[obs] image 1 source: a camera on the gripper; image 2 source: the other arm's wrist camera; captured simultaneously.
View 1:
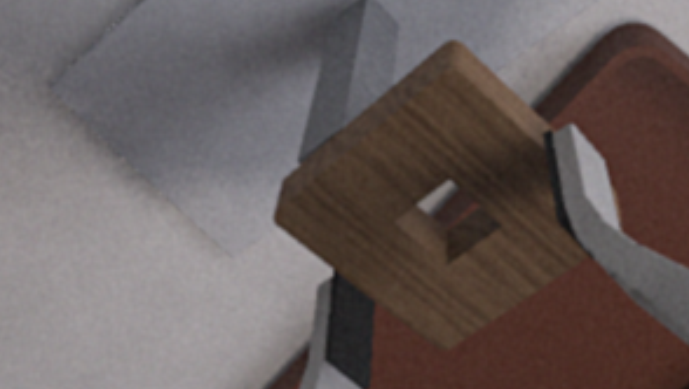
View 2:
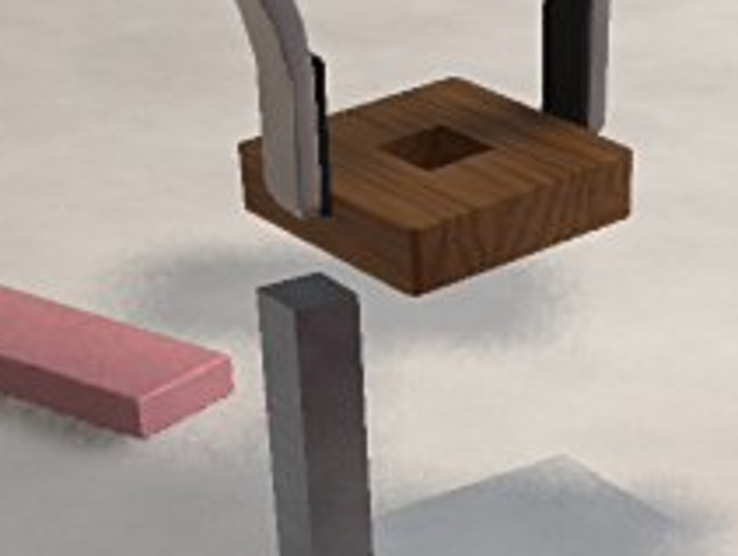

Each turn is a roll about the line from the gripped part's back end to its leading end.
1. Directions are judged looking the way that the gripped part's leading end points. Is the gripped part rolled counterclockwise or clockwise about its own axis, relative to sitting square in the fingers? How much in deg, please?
5° counterclockwise
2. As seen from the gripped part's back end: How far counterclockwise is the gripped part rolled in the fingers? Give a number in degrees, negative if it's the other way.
5
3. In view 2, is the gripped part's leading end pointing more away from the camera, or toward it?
away
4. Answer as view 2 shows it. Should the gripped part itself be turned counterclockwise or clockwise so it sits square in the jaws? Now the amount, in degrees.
5° clockwise
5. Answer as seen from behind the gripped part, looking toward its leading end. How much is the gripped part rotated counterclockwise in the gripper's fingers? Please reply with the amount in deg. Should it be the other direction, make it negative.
5
